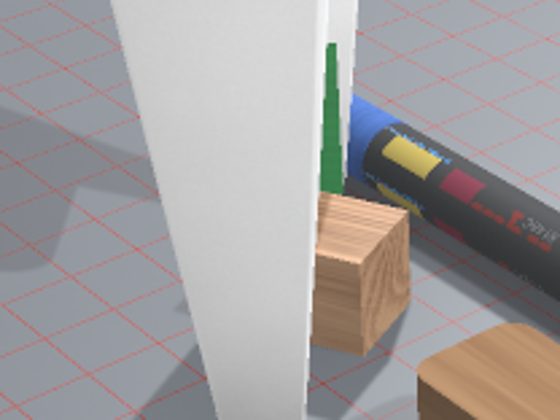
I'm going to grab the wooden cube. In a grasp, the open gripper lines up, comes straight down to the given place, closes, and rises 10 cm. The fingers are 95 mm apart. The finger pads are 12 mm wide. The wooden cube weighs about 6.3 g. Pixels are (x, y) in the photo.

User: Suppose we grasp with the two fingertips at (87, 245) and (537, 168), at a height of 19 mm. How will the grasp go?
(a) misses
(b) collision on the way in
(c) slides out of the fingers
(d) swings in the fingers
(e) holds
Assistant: c
